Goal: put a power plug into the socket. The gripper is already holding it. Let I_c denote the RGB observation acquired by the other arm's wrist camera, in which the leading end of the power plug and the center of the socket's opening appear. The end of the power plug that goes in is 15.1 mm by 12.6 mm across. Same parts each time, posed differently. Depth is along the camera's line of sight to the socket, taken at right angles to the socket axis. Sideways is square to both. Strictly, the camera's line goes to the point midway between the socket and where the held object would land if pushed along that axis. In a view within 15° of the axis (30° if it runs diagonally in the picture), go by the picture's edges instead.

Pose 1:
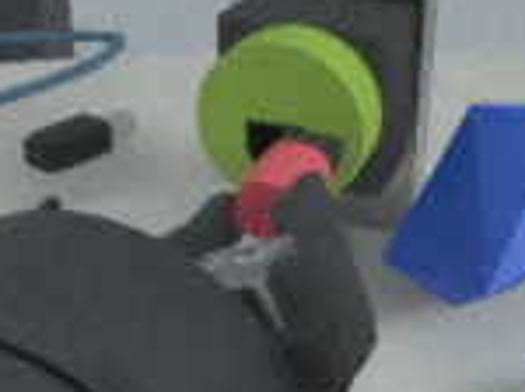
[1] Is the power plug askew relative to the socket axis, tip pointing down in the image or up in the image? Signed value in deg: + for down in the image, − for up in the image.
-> 1
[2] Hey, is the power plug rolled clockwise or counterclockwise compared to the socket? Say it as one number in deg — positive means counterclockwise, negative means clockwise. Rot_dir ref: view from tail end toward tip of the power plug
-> -5
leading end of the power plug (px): (315, 153)
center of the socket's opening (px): (275, 147)
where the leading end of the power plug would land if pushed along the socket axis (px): (315, 153)

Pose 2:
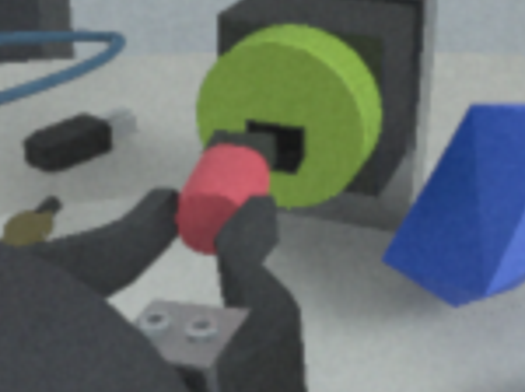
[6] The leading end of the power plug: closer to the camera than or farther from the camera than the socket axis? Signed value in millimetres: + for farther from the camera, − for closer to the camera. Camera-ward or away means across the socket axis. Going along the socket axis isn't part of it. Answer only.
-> -4.9
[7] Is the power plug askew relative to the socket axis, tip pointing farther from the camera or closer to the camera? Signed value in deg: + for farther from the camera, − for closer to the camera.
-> 7
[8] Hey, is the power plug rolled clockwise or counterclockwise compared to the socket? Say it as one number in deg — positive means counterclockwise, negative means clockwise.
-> -2
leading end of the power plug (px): (244, 154)
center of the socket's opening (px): (275, 147)
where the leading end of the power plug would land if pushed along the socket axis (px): (274, 125)

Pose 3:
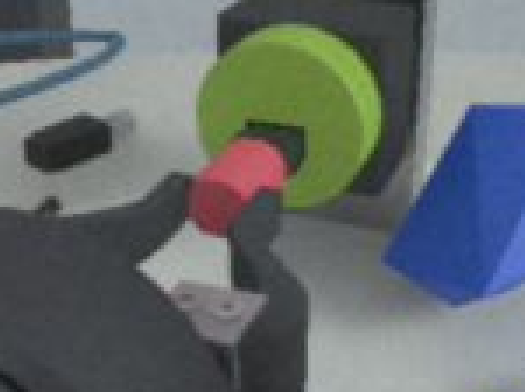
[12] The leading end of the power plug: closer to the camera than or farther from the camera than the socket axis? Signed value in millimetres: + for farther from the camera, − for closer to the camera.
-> 0.0
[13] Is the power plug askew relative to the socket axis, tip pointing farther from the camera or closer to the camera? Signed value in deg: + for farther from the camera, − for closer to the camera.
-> 0
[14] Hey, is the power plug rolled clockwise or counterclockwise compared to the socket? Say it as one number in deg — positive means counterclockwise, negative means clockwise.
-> 0
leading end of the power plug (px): (274, 149)
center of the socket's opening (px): (275, 147)
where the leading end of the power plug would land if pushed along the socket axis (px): (275, 147)

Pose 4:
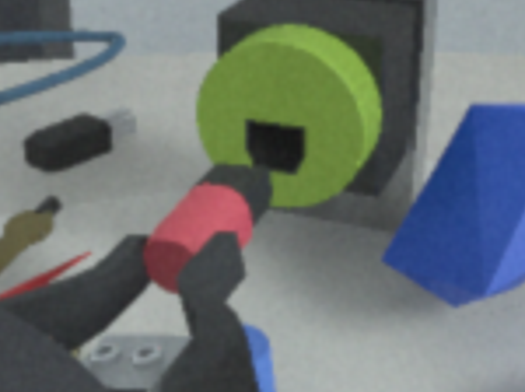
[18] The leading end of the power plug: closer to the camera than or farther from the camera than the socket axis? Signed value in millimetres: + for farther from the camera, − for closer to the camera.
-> 2.4
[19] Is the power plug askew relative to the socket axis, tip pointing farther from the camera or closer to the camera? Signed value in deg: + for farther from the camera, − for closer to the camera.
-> -7
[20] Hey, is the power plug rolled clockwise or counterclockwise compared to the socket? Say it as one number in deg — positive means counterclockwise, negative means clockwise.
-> 6
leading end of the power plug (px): (246, 186)
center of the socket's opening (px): (275, 147)
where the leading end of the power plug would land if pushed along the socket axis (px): (273, 156)
